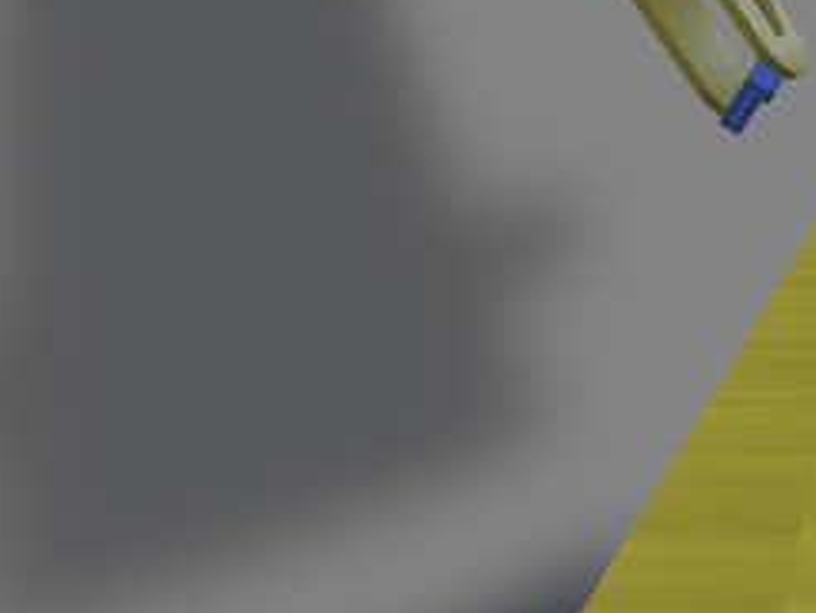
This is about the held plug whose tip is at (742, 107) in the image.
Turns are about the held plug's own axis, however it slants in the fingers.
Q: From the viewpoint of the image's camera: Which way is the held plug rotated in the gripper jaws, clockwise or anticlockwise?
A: Anticlockwise
